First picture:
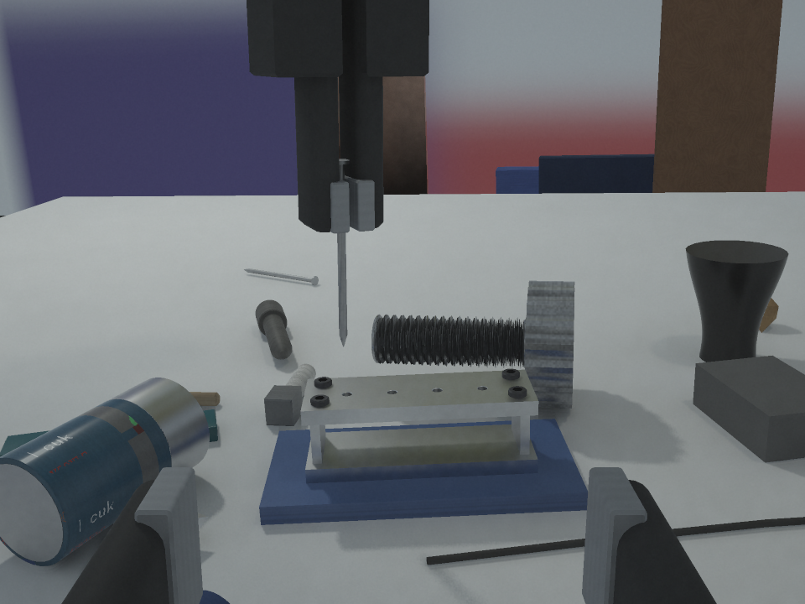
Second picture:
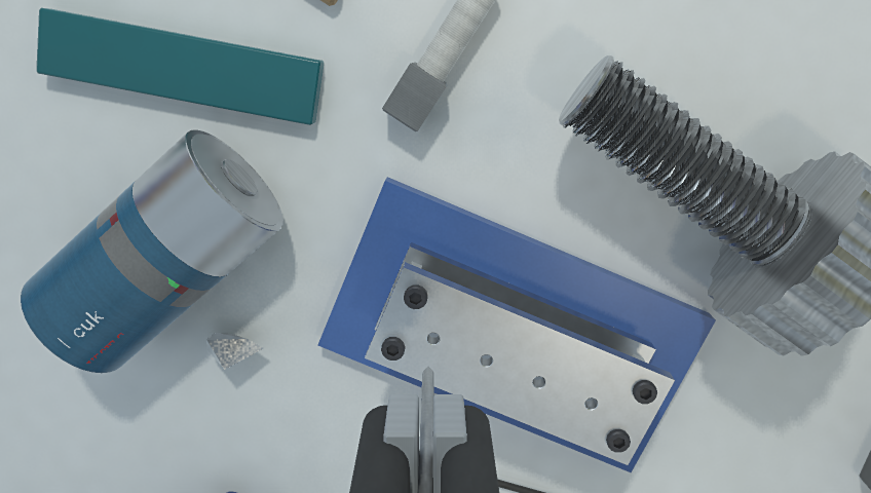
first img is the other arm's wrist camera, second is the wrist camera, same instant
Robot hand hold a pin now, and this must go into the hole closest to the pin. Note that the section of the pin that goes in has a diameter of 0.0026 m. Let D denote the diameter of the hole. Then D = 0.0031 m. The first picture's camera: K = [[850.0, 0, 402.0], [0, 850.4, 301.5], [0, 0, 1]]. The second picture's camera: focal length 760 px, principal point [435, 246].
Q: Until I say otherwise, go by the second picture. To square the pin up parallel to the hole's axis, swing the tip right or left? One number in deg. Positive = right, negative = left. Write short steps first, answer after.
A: Tip at [428, 366]
30 mm back along its center line: [426, 431]
If it were straight, that would be at [419, 432]
The difference has a component of 7.1 px right
At about 5.36 px/mm, that's 7.1 / 5.36 = 1.3 mm
Its back end leans asin(1.3 / 30) = 2° that way, so its tip points left
Answer: 2

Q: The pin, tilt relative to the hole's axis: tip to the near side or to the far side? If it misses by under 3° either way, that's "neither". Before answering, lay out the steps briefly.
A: If it were straight, the pin would be seen about 24° from end-on
It's seen about 24° from end-on
Its back end leans 24 - 24 = 0°
Answer: neither
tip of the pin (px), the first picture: [343, 346]
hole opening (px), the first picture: [347, 394]
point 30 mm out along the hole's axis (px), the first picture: [341, 303]
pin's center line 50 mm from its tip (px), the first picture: [340, 184]
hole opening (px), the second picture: [433, 338]
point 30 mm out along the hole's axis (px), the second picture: [426, 392]
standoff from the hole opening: 16.1 mm
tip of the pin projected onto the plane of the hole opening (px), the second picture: [431, 340]
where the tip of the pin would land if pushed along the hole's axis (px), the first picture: [346, 394]

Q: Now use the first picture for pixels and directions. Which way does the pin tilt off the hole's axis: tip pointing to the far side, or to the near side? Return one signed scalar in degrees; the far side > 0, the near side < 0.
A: -1
